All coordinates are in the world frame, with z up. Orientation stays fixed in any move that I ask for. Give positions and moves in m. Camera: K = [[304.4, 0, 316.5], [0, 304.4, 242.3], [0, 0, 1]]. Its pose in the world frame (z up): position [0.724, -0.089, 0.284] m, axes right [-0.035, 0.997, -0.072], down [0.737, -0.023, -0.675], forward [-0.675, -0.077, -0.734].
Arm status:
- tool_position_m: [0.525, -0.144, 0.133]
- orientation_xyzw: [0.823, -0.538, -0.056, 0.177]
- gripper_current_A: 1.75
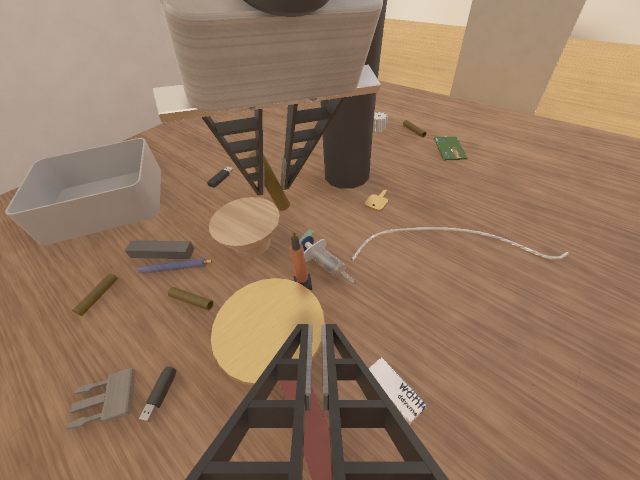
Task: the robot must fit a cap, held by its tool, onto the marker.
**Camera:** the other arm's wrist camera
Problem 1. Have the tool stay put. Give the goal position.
[0.525, -0.144, 0.133]
